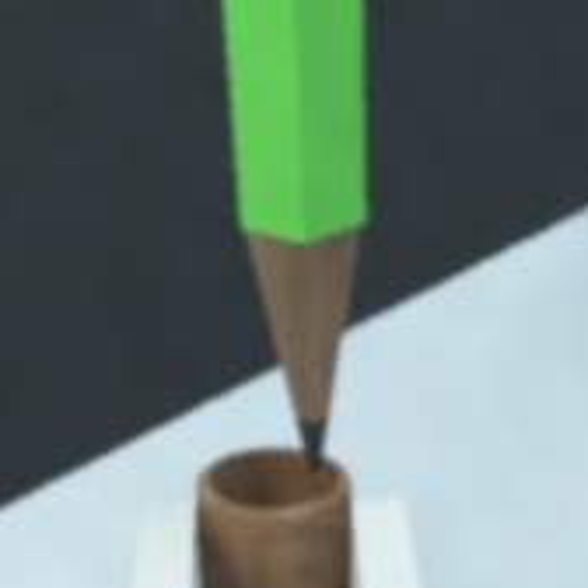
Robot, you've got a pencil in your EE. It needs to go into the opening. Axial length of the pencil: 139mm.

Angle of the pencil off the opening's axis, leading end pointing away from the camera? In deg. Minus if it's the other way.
+12

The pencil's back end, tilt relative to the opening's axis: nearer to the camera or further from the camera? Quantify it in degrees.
12° nearer

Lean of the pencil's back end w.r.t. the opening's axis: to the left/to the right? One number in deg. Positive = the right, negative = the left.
-2

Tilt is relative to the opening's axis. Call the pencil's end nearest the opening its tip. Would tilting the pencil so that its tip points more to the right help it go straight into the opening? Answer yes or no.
no

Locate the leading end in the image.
[314, 469]

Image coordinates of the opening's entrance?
[273, 477]

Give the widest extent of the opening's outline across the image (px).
128

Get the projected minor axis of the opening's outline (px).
57

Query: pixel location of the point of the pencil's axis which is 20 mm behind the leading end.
[305, 272]

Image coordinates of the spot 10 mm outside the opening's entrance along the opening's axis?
[270, 372]

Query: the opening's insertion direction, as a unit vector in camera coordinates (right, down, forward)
[0.00, 0.87, 0.49]

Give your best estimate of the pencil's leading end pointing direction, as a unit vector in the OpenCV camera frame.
[0.02, 0.75, 0.66]

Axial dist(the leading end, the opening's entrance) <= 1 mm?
yes

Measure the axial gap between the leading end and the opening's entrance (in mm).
0

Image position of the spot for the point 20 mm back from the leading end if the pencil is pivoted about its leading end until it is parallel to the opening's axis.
[311, 251]

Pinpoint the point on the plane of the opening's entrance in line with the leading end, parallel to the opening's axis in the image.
[314, 472]

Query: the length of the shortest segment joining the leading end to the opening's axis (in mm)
4
